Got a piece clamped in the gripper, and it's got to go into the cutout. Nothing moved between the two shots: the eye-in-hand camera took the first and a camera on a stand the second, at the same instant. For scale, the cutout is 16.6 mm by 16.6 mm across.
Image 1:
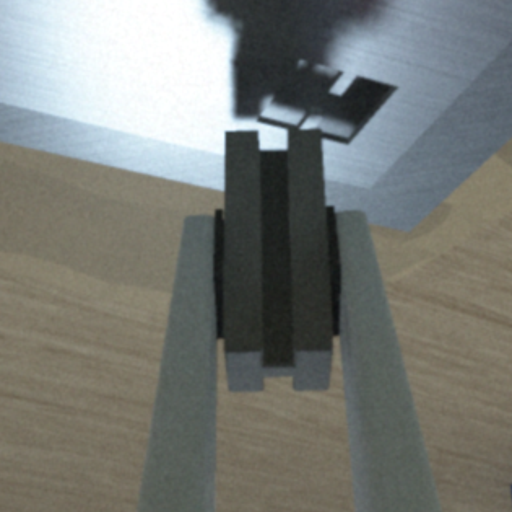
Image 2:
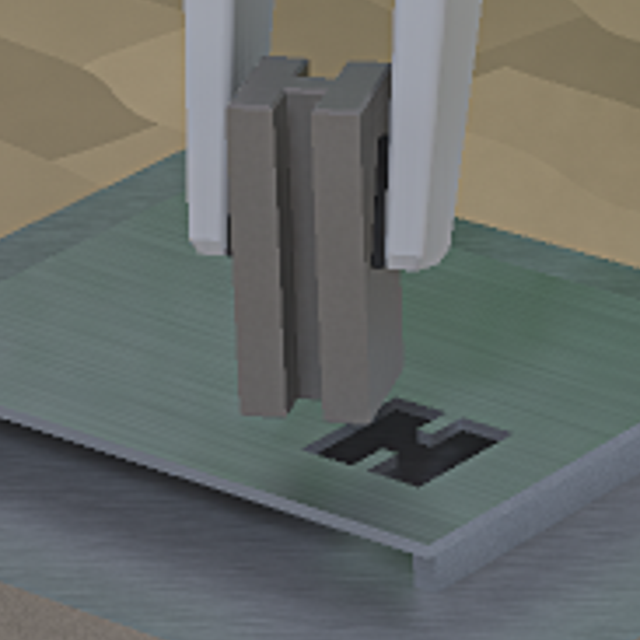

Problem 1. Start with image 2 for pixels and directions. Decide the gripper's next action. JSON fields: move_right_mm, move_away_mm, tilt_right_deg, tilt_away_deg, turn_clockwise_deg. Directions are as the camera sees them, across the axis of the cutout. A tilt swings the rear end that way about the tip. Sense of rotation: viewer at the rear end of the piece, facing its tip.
{"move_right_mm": 9.0, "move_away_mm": 1.3, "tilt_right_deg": 0, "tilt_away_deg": 0, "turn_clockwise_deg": 25}
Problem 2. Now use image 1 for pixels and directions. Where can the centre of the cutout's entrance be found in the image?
[325, 104]
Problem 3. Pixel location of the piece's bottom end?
[273, 155]
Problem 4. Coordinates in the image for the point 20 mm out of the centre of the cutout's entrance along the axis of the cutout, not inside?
[332, 215]
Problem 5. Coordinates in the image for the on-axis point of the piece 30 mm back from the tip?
[277, 331]
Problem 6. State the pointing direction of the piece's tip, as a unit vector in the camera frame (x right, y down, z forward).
[-0.01, -0.86, 0.51]
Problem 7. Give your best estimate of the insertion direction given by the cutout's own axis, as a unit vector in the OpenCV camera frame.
[-0.01, -0.86, 0.51]
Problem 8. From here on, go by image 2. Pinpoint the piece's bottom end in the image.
[322, 393]
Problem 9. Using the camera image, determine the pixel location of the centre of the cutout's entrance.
[407, 441]
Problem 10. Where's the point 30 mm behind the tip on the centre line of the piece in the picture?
[312, 136]
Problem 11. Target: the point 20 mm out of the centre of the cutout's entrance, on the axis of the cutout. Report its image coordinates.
[401, 273]
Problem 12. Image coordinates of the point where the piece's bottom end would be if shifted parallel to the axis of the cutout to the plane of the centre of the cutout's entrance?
[324, 449]
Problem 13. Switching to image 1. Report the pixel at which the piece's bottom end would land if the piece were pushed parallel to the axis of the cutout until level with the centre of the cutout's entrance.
[272, 120]
